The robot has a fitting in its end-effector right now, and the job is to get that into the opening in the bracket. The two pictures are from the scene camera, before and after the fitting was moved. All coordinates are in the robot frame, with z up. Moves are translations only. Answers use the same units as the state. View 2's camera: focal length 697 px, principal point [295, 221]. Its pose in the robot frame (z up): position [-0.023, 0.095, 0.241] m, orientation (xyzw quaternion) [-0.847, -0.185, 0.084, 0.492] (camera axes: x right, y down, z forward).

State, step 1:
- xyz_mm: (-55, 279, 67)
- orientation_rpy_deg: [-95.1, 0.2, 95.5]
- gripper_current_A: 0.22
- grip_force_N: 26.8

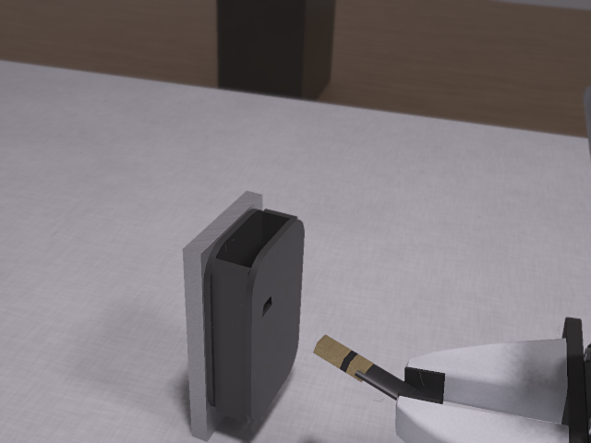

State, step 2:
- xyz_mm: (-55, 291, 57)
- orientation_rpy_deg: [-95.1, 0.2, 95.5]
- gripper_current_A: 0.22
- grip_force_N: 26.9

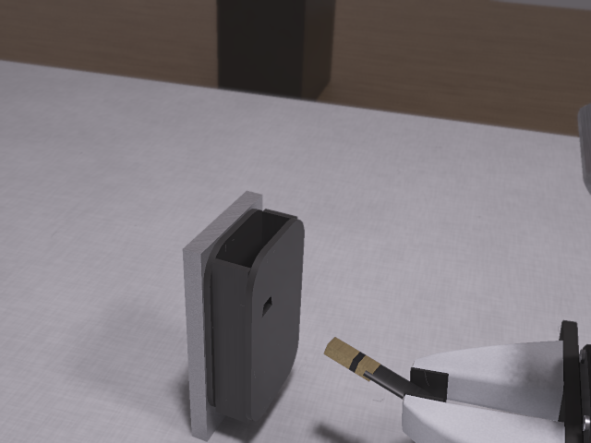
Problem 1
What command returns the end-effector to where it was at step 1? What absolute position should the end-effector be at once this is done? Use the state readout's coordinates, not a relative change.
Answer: (-55, 279, 67)

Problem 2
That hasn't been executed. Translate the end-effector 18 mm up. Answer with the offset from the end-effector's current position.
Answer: (0, 0, 18)

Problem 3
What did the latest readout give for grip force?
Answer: 26.9 N

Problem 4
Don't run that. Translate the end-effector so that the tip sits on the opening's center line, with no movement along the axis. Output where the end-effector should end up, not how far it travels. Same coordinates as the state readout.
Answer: (-55, 291, 67)
